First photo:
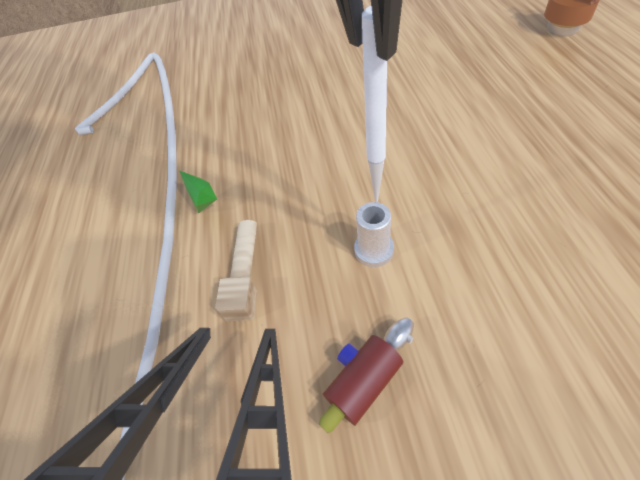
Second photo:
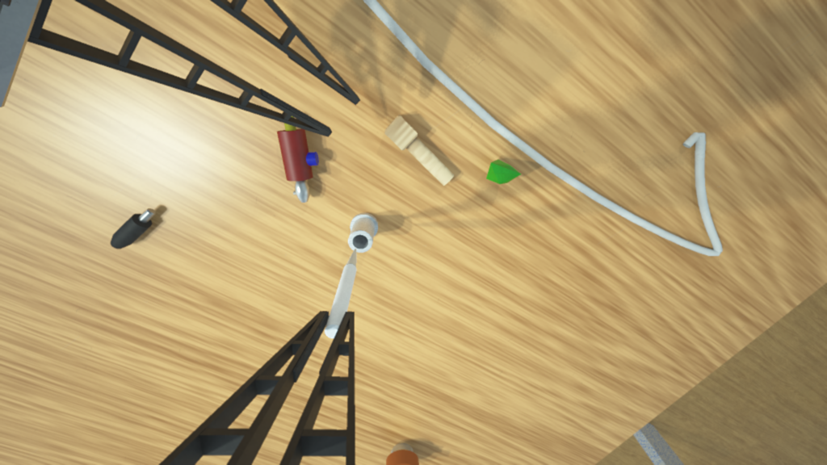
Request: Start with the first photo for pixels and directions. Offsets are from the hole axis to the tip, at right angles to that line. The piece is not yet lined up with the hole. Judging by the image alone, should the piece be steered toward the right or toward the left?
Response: Toward the left
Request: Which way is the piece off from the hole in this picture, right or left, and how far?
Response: Right, 1 mm
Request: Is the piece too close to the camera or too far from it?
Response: Too close
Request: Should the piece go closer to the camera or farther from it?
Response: Farther
